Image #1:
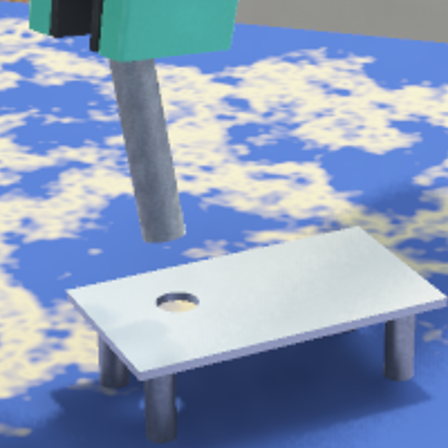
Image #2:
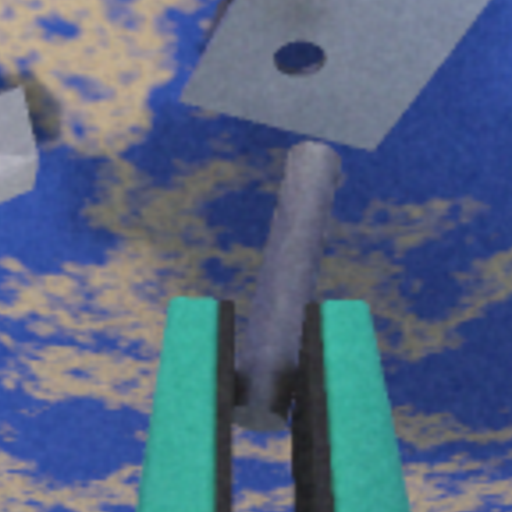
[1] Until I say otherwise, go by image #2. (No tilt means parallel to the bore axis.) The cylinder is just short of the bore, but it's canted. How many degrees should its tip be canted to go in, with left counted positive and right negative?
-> +12°
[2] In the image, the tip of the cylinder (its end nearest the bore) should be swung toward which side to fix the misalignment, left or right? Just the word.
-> left
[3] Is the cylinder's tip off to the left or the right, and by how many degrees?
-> The right, 12°
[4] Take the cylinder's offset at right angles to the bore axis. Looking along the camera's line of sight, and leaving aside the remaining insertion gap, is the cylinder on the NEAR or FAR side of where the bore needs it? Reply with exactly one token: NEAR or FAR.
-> FAR
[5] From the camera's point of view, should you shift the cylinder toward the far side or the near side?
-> The near side
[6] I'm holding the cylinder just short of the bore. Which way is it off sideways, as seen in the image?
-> Right.
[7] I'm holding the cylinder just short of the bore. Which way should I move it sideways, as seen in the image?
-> Left.
